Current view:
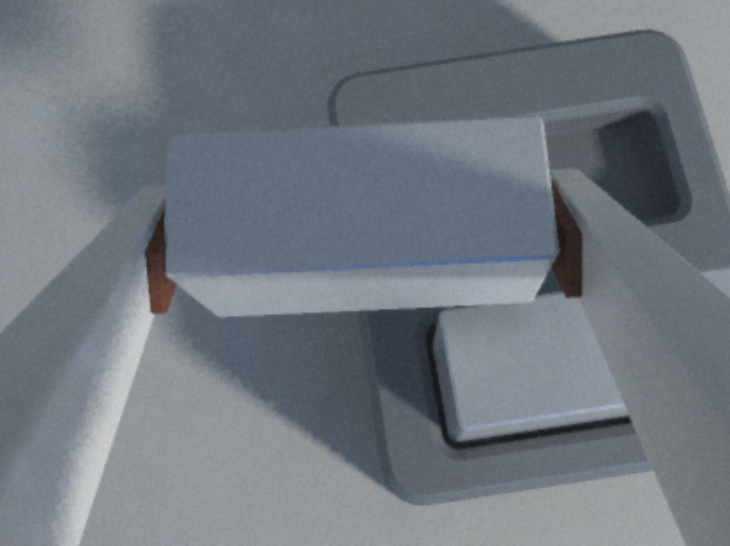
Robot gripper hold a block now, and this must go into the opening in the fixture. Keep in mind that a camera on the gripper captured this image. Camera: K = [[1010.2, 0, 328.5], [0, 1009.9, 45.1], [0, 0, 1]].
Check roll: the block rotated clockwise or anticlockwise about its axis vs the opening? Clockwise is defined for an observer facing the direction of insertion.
Clockwise

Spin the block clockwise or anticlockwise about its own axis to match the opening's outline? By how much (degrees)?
Anticlockwise, 6°

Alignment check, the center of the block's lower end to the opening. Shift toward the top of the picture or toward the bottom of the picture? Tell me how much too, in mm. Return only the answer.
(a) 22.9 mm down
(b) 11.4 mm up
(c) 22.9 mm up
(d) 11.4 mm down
c

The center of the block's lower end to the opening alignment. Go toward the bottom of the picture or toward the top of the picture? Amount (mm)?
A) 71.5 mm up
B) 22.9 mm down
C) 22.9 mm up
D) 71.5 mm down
C

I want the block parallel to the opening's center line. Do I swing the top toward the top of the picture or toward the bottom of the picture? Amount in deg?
Up, 1°

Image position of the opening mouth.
[535, 176]

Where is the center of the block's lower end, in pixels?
[369, 249]

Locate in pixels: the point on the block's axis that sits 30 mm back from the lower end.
[357, 203]

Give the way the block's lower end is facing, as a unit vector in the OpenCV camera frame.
[0.09, 0.40, 0.91]

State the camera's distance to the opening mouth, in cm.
21.4 cm

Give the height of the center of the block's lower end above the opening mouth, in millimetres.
35.1 mm

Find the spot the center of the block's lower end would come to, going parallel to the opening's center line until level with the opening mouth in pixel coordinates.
[373, 290]

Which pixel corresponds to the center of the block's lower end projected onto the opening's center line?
[560, 116]
